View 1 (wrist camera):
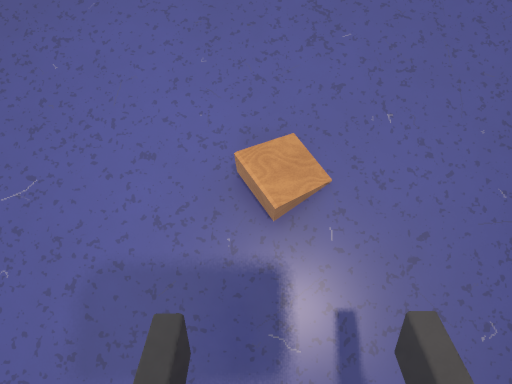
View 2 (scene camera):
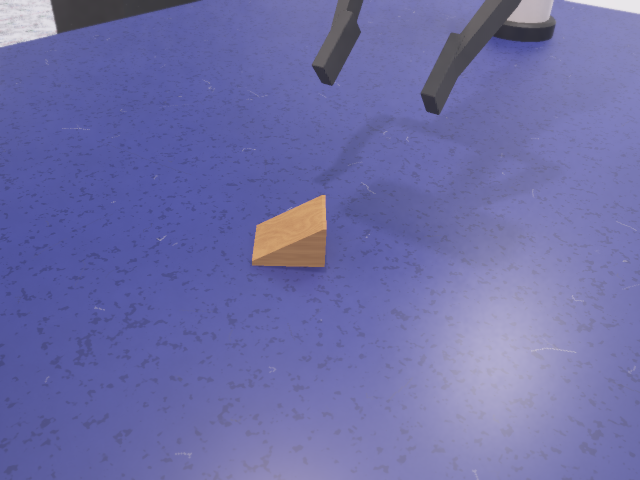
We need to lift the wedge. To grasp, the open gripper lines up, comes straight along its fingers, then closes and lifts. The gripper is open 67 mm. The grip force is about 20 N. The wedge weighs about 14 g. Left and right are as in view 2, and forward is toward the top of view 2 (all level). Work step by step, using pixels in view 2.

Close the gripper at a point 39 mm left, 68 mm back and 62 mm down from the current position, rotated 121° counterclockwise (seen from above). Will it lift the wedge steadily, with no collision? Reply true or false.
Open fingertips: (301, 266) and (308, 201)
Their height above the table: 13 mm
Way in: clear.
The fingers overlap it by 11 mm from their tips.
Width at the pads: 37 mm
Once gripped, the pads press on it head-on.
Weight: about 14 g
Center of mass: (298, 235)
The pads can hold that.
Answer: true
